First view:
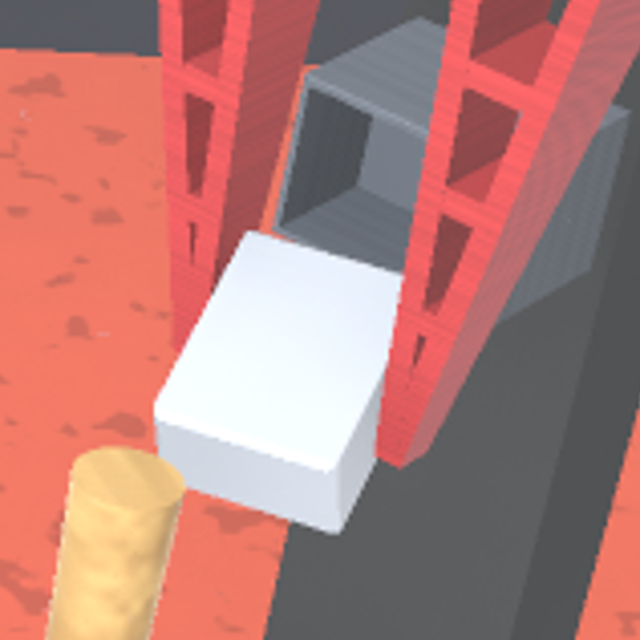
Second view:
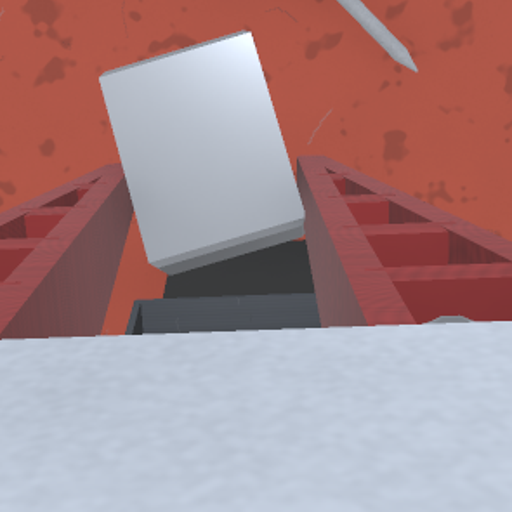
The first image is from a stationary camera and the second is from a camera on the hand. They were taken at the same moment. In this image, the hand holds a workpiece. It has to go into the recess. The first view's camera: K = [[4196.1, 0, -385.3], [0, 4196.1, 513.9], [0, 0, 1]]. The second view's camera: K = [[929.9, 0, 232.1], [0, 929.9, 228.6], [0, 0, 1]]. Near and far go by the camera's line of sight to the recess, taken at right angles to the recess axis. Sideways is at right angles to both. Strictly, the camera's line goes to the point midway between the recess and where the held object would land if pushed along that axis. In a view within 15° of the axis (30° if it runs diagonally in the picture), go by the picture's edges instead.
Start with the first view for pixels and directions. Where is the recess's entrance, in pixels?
(390, 203)
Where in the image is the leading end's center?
(341, 287)
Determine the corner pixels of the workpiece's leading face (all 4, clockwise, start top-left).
(257, 231), (423, 279), (424, 342), (261, 294)
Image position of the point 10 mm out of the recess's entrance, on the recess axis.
(346, 227)
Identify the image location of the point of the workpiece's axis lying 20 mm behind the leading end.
(280, 404)
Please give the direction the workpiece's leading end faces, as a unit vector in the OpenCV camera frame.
[0.46, -0.77, 0.45]
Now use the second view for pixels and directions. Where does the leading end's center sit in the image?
(232, 251)
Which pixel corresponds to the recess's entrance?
(235, 323)
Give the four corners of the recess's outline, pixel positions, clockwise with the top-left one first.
(140, 301), (330, 294), (344, 350), (125, 358)
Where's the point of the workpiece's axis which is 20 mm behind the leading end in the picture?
(199, 133)
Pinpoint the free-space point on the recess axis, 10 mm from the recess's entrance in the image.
(232, 261)
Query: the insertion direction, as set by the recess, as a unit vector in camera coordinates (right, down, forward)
[0.04, 0.95, 0.30]
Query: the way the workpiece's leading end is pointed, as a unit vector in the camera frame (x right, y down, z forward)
[0.27, 0.95, -0.15]
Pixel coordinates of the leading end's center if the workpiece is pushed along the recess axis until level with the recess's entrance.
(235, 300)
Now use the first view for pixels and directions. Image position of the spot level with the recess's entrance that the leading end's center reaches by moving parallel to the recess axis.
(376, 267)
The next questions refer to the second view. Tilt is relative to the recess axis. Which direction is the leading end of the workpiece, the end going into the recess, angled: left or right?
right
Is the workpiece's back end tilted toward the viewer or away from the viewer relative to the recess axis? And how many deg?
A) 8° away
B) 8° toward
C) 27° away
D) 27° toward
C
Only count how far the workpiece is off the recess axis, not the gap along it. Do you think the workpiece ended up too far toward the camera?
No
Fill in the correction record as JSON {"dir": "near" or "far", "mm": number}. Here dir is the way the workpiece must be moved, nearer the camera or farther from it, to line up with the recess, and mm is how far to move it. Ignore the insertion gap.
{"dir": "near", "mm": 9.5}
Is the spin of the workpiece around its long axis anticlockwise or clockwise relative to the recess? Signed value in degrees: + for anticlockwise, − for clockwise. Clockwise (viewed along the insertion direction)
0
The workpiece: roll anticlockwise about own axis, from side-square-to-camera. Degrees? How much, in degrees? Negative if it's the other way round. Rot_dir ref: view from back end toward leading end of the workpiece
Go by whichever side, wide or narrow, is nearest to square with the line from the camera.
-3
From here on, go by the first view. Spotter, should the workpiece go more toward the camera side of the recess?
Yes
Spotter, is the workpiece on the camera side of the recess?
No
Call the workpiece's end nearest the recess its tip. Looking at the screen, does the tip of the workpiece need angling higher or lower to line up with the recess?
Lower
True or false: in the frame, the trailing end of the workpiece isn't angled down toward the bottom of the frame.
False
